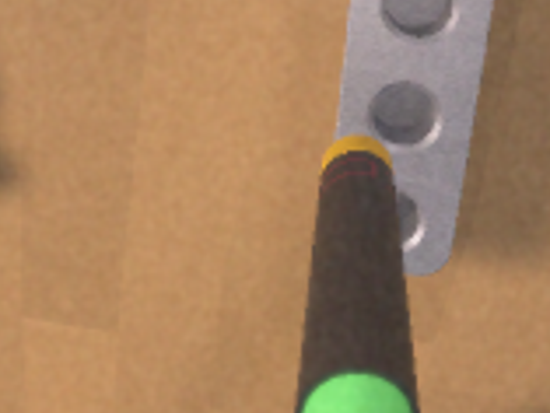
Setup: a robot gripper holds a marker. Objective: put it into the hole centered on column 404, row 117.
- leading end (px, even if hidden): (357, 166)
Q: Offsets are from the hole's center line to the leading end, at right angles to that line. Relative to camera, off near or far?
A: Far
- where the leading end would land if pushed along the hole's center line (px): (357, 131)
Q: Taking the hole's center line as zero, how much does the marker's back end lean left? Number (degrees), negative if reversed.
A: 0
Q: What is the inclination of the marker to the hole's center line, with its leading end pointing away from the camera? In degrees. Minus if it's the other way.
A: 0
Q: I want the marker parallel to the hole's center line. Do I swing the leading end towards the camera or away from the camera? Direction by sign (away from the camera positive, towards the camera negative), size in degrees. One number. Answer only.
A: 0
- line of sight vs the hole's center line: 15°
